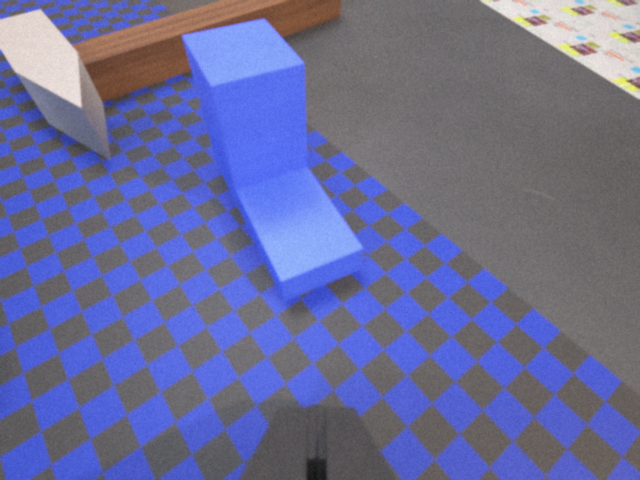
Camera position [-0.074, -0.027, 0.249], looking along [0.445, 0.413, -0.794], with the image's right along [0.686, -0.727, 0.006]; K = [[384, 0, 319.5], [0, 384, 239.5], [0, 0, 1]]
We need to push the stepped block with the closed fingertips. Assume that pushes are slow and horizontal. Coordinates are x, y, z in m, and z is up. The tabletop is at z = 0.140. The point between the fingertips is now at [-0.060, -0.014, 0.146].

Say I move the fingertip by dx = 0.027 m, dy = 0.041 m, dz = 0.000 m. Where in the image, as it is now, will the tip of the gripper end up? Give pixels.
[283, 266]

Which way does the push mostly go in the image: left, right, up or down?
up

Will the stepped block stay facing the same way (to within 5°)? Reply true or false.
true

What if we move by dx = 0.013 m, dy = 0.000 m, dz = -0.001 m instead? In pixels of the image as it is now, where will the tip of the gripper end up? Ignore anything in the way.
[350, 392]

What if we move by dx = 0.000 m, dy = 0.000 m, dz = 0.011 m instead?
[316, 419]
